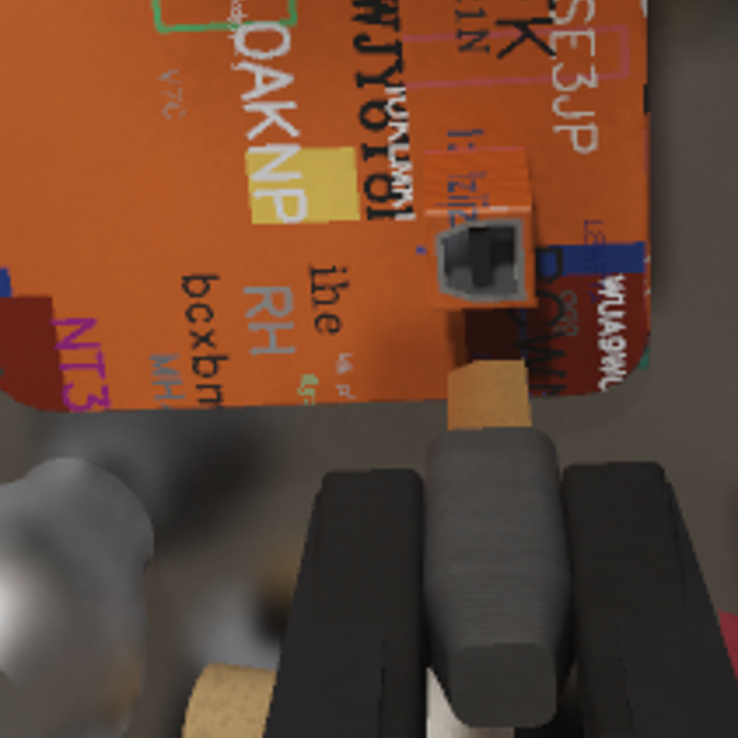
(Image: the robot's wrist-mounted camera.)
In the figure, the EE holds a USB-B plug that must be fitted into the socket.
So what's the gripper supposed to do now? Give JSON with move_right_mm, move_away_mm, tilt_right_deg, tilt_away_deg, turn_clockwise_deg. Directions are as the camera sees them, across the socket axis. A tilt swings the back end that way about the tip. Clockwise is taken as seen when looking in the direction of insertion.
{"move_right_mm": 0.0, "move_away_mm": 0.0, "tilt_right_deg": 0, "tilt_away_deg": 0, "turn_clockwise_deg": 0}
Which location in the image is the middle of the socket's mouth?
(480, 261)
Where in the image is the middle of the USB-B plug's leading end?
(487, 395)
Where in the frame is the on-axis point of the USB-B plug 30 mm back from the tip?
(500, 636)
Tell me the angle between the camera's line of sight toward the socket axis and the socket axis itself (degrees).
30°
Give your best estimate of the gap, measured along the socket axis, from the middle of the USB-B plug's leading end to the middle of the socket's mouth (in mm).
24 mm
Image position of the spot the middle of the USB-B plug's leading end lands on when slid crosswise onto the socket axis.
(487, 395)
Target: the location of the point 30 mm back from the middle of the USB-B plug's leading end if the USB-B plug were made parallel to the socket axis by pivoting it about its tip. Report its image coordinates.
(500, 636)
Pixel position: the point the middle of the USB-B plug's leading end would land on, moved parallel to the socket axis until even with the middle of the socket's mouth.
(480, 261)
